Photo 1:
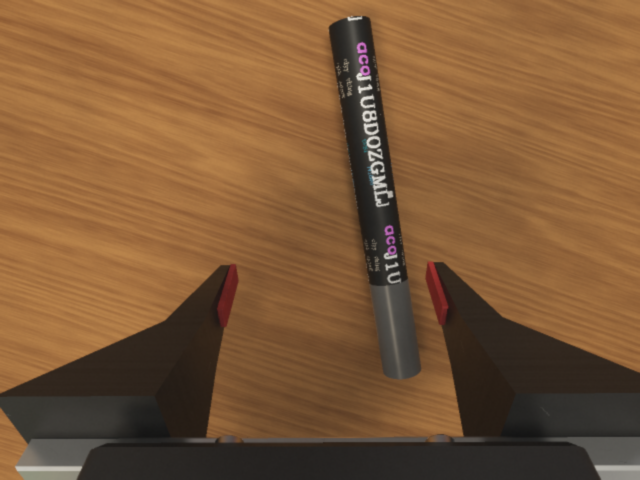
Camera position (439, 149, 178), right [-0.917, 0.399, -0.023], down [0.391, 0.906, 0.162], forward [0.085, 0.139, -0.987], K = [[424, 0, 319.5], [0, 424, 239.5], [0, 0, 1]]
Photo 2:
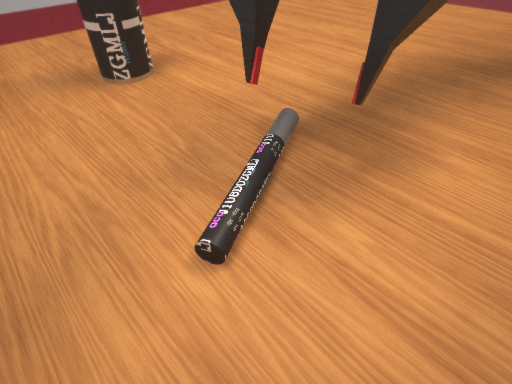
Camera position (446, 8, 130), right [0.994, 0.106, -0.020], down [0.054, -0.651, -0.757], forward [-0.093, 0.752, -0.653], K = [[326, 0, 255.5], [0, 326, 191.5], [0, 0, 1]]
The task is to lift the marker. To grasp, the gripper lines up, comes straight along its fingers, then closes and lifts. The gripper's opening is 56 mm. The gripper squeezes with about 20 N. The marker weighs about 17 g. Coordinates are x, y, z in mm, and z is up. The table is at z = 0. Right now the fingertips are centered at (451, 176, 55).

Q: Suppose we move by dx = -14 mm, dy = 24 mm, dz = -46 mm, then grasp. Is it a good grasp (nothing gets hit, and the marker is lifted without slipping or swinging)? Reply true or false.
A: true

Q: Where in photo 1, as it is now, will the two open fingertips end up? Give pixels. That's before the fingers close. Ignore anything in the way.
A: (317, 284) and (454, 282)
